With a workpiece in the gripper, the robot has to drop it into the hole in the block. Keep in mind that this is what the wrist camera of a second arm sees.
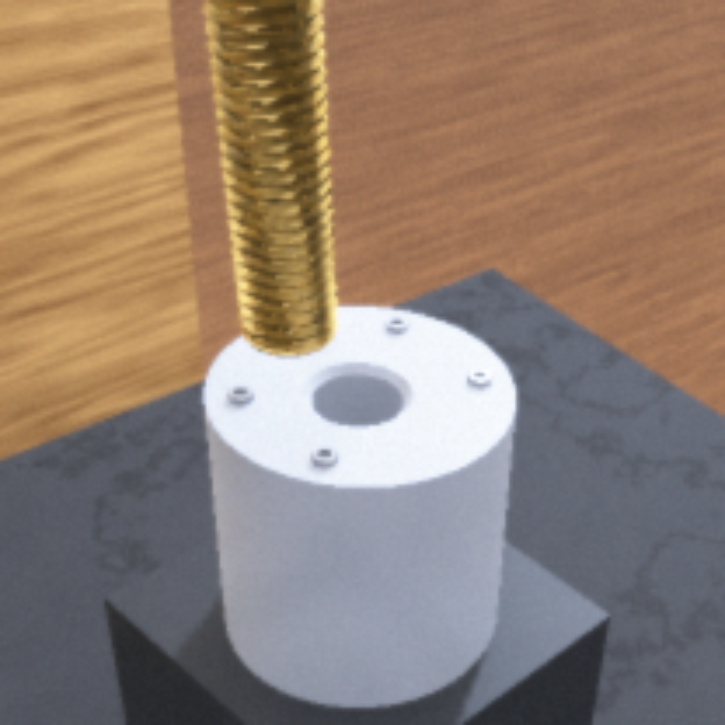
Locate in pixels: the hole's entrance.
(357, 393)
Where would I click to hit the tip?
(289, 330)
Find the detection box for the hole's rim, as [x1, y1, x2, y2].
[311, 367, 403, 421]
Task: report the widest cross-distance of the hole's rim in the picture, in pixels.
93
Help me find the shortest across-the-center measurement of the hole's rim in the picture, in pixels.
53
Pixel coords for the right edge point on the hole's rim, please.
(403, 393)
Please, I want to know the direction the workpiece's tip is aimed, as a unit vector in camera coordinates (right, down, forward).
[-0.11, 0.71, 0.69]
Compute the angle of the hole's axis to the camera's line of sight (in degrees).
54
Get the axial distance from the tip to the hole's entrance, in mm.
22
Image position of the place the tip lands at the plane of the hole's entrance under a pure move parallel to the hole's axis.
(293, 414)
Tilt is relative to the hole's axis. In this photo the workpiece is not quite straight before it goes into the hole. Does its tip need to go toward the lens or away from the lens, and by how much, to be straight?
Toward the lens, 3°
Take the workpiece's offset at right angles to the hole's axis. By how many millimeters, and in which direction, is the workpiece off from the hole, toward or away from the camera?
8 mm toward the camera
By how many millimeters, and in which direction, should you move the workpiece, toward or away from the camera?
8 mm away from the camera
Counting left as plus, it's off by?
14 mm
